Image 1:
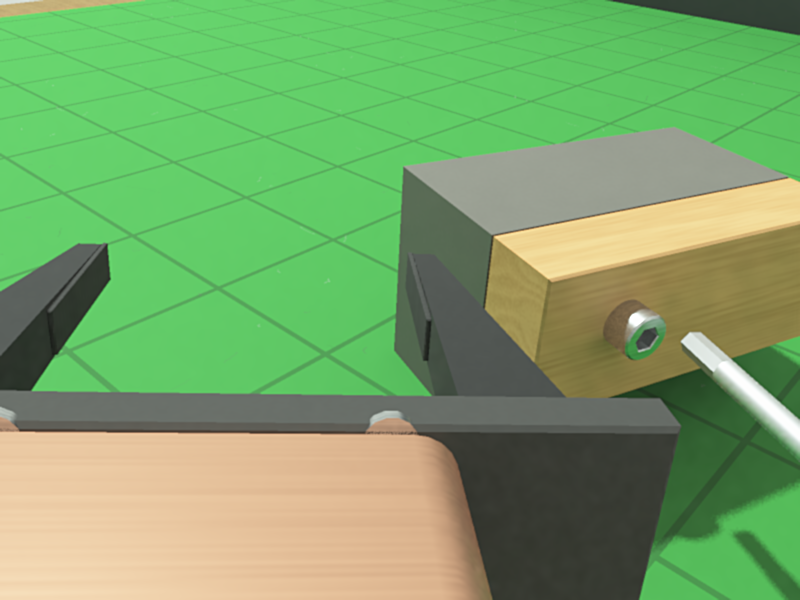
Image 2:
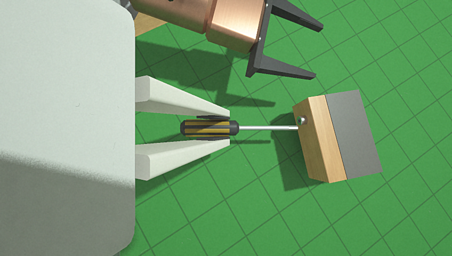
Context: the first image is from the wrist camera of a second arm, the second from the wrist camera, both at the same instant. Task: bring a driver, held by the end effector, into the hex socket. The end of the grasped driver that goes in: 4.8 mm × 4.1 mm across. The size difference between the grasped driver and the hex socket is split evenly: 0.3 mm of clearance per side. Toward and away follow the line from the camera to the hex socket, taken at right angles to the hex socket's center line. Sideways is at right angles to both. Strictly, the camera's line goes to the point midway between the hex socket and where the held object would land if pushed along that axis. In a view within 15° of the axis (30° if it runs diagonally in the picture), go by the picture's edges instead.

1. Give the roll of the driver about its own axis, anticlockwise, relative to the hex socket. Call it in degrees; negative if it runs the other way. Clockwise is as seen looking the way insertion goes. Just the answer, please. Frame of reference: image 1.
-8
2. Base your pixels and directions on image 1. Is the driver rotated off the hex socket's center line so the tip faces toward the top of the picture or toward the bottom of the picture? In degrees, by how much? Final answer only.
up, 6 degrees
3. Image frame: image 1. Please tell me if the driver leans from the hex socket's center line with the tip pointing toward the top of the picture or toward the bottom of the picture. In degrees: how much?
up, 6 degrees
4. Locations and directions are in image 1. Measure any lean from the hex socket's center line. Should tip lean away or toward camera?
toward
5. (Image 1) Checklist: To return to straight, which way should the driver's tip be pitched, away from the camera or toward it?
The tip should be pitched 7° toward the camera.
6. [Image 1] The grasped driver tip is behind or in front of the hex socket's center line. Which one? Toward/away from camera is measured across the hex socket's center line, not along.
behind
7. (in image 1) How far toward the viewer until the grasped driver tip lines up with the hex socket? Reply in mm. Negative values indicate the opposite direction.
5.4
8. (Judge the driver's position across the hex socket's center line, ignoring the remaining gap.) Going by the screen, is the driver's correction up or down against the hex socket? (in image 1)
The correction is down on the screen.
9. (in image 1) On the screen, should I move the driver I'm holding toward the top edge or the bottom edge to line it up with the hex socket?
bottom
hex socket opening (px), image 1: (647, 339)
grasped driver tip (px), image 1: (690, 340)
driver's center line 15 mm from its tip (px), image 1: (742, 388)
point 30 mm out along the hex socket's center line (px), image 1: (777, 437)
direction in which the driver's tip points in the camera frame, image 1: [-0.30, -0.51, 0.81]
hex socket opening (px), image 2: (299, 120)
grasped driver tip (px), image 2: (297, 127)
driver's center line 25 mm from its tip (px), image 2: (273, 127)
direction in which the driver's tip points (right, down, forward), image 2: [1.00, 0.00, 0.09]
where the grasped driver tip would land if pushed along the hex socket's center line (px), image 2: (300, 127)
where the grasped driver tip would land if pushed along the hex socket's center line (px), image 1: (675, 330)
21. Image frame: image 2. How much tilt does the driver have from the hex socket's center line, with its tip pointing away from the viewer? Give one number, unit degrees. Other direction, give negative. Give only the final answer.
-1
